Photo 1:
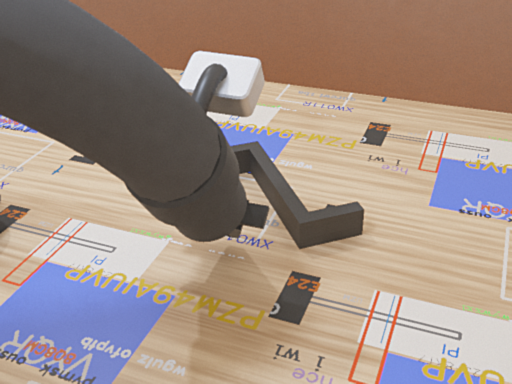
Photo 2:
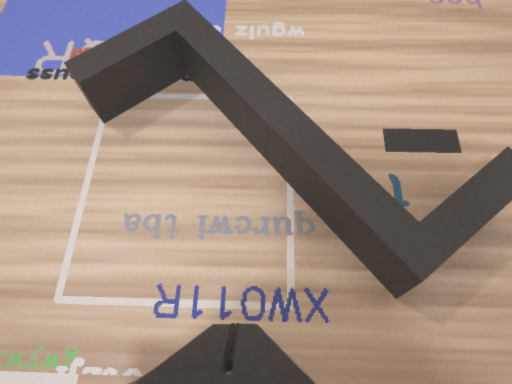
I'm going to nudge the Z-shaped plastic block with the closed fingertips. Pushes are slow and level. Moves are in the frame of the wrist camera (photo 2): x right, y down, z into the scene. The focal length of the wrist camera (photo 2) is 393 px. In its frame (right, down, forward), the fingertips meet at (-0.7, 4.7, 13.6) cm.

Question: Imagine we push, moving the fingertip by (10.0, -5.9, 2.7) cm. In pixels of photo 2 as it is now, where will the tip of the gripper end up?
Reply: (479, 163)

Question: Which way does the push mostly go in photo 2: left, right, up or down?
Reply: right

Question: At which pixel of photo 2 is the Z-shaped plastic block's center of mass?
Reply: (279, 133)

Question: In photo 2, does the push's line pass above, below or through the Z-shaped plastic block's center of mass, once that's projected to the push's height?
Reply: Below it

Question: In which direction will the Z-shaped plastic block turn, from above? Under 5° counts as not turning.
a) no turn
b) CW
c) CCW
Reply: c
